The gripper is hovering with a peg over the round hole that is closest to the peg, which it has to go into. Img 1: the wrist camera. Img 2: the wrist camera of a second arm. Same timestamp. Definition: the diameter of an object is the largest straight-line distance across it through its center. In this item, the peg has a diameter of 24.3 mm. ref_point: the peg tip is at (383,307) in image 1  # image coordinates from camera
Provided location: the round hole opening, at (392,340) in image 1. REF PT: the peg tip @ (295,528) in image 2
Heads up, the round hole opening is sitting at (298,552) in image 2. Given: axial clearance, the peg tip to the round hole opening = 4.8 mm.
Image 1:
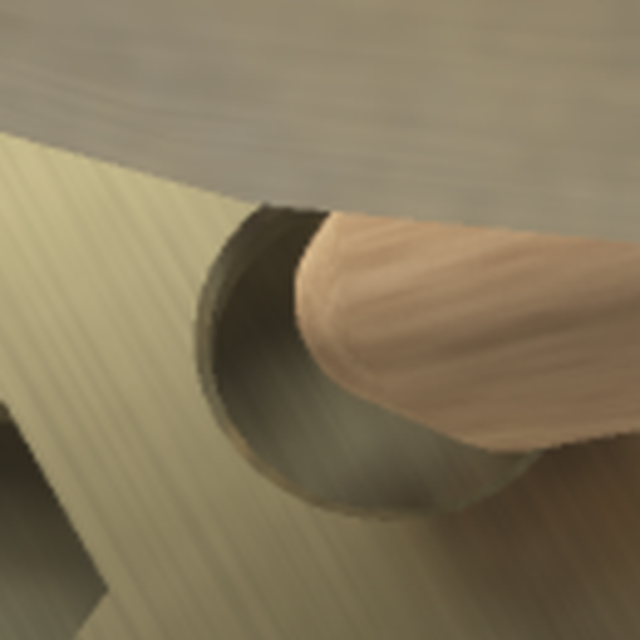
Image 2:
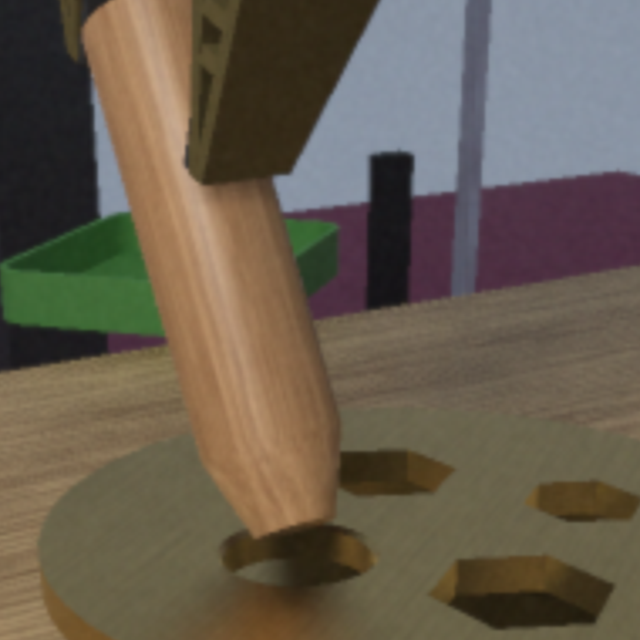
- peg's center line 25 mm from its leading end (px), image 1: (592,252)
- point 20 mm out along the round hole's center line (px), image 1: (397,263)
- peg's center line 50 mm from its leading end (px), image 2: (214,239)
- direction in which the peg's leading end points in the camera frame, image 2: [0.27, 0.96, 0.00]
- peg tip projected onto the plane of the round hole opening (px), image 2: (295,555)
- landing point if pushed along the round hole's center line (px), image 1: (382,324)
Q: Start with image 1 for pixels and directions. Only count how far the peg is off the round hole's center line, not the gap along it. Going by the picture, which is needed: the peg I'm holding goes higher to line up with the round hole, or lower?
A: lower
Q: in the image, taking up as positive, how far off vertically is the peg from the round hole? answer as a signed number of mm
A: +1.1 mm
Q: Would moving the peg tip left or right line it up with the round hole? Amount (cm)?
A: right, 0.08 cm
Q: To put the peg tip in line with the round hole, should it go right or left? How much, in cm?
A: right, 0.08 cm
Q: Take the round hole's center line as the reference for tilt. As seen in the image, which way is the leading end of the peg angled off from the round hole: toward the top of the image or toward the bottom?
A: top
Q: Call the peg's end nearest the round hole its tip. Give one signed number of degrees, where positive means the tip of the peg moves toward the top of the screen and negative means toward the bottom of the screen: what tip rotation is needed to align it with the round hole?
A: -2
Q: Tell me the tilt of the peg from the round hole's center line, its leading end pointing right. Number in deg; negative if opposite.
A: -31
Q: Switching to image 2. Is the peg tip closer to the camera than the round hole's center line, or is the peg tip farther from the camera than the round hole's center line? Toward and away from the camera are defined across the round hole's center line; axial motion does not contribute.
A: closer
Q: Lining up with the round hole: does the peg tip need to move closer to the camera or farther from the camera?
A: farther
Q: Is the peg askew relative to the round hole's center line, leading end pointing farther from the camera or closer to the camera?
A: closer
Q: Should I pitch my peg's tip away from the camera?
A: Yes.
